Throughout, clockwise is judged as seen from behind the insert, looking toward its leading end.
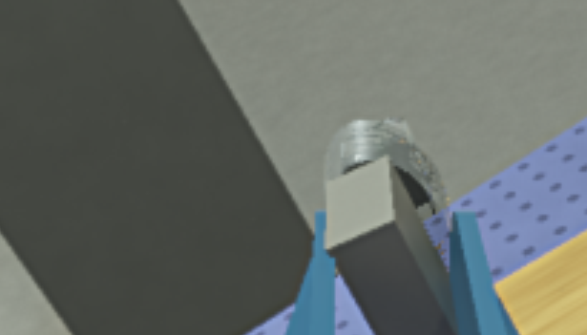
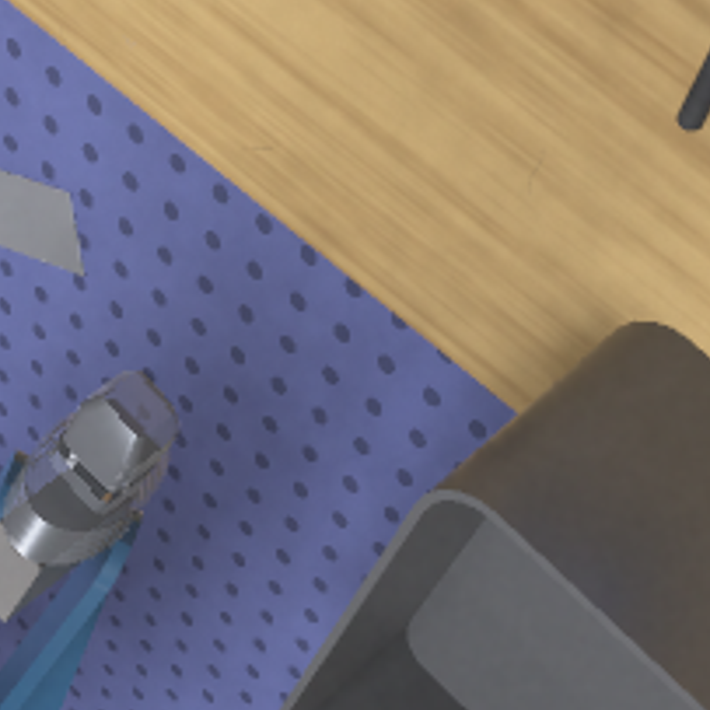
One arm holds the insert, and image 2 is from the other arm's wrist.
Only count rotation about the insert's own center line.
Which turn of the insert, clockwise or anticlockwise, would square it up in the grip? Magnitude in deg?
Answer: Clockwise, 26 degrees
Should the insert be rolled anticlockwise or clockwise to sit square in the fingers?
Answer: Clockwise
